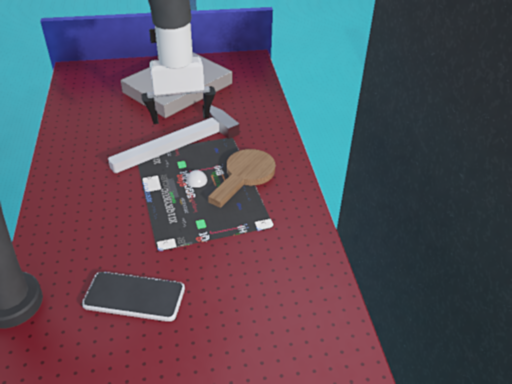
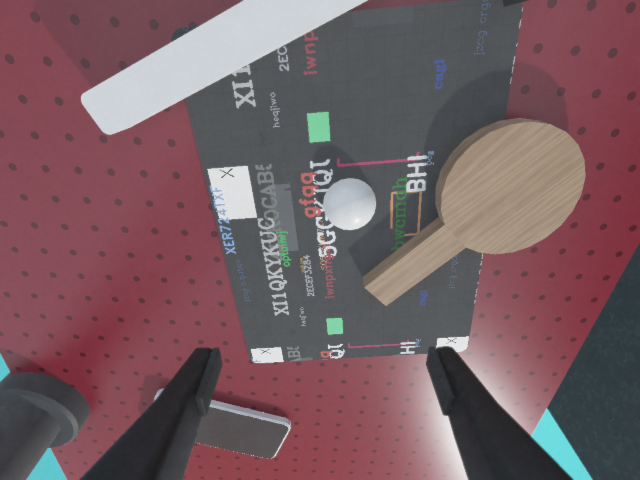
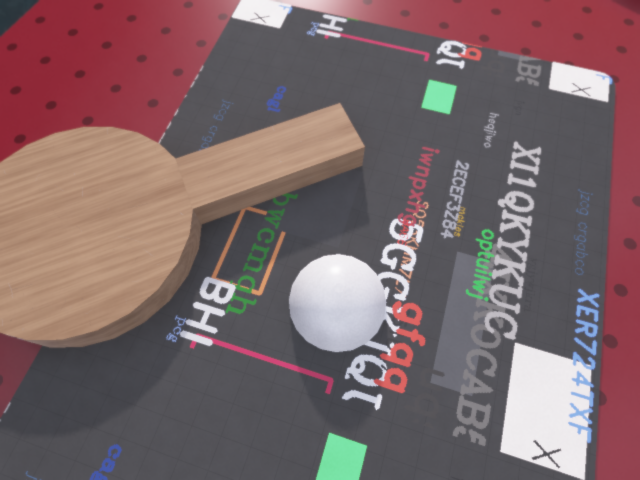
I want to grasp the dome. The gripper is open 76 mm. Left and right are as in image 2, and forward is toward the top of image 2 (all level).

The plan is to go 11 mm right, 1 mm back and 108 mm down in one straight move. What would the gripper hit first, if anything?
Nothing
